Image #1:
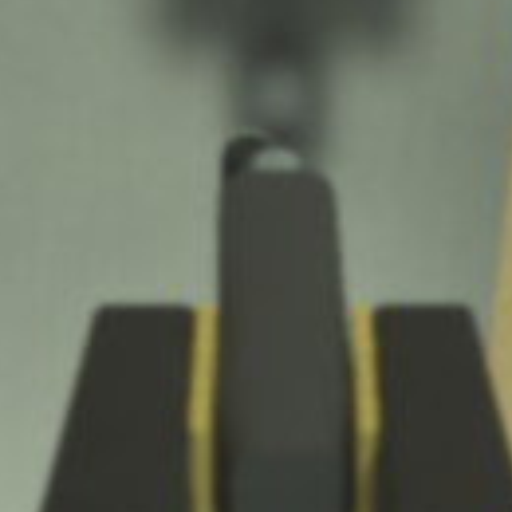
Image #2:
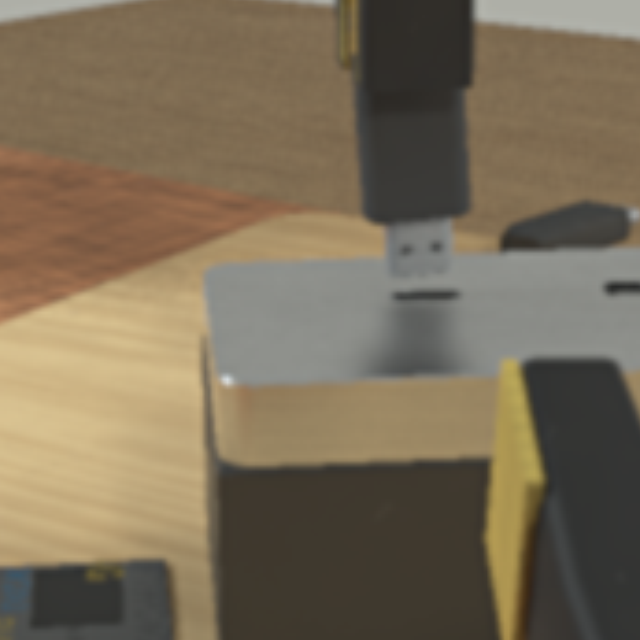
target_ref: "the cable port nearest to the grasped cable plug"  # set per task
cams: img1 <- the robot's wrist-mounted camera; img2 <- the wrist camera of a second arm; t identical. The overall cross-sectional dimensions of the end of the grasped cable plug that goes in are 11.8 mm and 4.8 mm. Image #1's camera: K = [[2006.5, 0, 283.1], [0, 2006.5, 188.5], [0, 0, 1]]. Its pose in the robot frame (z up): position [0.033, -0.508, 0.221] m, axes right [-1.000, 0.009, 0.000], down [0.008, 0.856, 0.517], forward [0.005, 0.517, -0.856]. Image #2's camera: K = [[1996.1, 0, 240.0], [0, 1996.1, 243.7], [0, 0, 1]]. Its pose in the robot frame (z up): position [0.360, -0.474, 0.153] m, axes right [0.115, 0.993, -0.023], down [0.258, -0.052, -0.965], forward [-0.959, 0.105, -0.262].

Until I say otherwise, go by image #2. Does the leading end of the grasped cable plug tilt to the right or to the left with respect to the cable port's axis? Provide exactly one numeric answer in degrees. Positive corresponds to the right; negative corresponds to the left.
4

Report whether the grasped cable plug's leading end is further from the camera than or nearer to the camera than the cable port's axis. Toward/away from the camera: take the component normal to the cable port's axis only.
Further

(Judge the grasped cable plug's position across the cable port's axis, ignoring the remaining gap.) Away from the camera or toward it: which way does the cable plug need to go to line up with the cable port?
toward

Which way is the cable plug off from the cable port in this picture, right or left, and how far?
Left, 1.0 mm

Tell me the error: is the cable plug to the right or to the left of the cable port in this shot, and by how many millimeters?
To the left, 1.0 millimeters

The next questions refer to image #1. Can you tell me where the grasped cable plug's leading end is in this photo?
[275, 202]

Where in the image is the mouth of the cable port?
[247, 188]

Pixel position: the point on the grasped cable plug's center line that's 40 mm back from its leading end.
[283, 444]

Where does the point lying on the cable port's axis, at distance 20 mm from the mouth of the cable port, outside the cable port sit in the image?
[243, 304]

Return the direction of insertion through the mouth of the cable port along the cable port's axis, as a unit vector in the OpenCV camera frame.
[0.00, -0.52, 0.86]

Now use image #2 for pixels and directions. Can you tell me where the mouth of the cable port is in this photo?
[426, 295]

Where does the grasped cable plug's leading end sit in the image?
[420, 271]

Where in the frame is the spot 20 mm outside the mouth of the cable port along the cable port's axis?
[426, 181]

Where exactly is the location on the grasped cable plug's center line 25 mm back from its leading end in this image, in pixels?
[411, 129]

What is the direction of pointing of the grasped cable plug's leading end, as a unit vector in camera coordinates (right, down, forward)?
[0.08, 0.96, 0.25]

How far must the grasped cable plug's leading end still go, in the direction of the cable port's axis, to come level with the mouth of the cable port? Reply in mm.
3.4 mm

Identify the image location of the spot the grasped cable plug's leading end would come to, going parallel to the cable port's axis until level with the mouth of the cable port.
[420, 291]

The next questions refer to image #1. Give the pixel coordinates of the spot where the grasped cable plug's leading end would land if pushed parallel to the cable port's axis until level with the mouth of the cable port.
[275, 184]
